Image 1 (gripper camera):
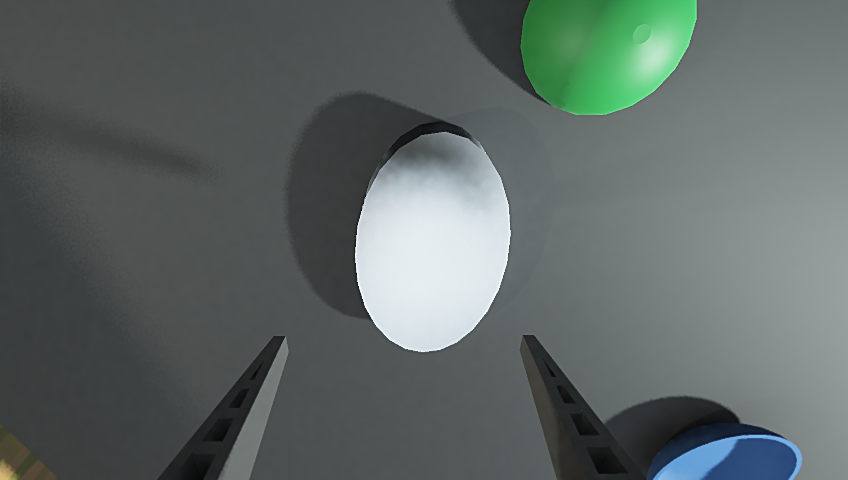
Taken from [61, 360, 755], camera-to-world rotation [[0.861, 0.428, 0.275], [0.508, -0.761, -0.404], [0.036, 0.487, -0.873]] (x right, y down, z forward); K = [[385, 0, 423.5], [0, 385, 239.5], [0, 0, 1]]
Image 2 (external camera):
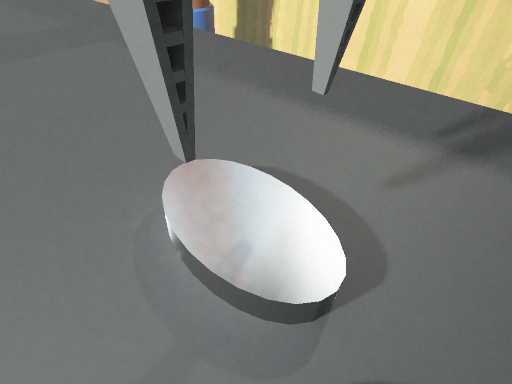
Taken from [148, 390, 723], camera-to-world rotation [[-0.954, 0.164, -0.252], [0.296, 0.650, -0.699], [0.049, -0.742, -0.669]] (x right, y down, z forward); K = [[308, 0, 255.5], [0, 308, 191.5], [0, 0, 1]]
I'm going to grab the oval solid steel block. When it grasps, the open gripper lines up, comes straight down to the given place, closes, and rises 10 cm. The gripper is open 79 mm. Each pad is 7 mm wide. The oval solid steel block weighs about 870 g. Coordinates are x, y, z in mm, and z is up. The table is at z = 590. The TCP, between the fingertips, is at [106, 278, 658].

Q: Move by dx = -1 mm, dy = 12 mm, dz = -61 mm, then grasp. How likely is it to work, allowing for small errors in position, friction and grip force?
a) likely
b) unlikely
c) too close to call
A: c

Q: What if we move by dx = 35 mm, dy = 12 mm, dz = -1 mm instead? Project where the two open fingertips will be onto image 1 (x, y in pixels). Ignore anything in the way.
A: [396, 353] and [617, 352]

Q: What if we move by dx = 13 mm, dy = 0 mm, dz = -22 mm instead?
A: [333, 314] and [532, 314]

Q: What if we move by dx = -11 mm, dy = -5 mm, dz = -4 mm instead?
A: [252, 333] and [483, 332]

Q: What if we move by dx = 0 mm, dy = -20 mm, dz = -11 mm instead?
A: [275, 357] and [482, 356]
